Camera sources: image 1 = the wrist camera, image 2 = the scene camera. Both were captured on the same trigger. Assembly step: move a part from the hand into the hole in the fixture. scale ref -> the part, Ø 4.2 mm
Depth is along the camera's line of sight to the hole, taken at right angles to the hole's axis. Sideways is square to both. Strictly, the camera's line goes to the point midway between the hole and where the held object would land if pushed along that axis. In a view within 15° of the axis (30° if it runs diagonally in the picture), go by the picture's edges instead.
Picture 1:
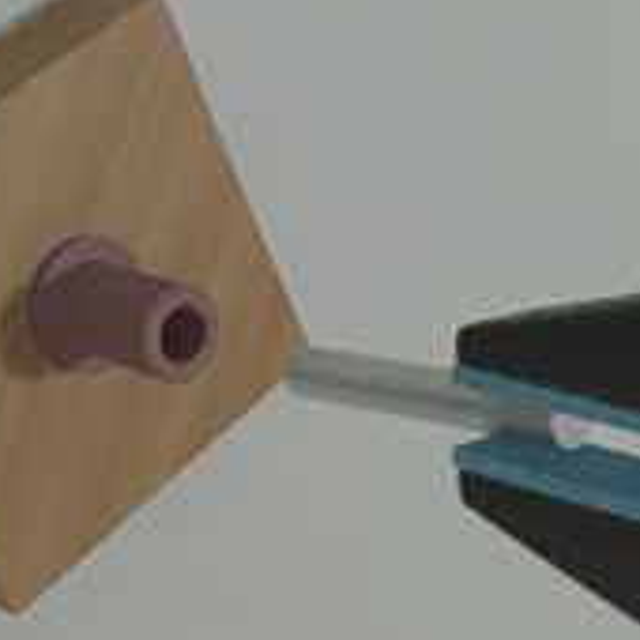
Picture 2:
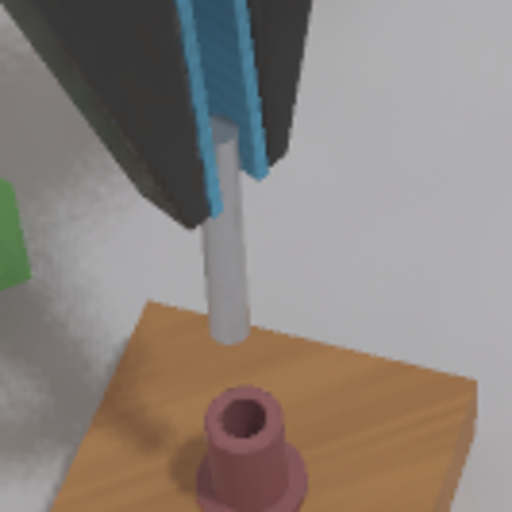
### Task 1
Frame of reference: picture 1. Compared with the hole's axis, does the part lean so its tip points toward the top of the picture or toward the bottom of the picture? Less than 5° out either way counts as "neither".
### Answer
neither
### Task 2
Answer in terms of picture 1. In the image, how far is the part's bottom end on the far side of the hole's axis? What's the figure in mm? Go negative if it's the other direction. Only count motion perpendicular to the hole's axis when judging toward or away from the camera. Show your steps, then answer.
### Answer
Picture 1: tip at [305, 371], hole at [184, 335]
Picture 2: tip at [230, 328], hole at [243, 417]
Let g be the gap along the axis, d the offset away from picture 1's camera, and s the offset downward in picture 1
s ≈ 0.0 mm
In picture 1 it looks 9.8 mm out along the axis: 0.66 g + 0.76 d = 9.8
In picture 2 it looks 9.1 mm out along the axis: 0.54 g - 0.81 d - 0.22 s = 9.1
Solving: g = 15.7 mm, d = -0.8 mm
Answer: -0.8
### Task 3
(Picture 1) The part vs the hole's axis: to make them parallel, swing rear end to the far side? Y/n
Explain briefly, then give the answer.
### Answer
If it were straight, the part would be seen about 44° from end-on
It's seen about 40° from end-on
Its rear end leans 44 - 40 = 4° to the near side, so its tip points to the far side
Answer: yes
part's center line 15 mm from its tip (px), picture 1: [436, 395]
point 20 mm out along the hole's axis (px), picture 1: [348, 383]
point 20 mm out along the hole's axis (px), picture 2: [228, 309]
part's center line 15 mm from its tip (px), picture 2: [222, 228]
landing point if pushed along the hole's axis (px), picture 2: [241, 412]
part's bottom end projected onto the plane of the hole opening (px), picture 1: [178, 333]
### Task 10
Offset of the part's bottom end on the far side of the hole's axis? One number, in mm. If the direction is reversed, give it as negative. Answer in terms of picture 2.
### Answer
0.7
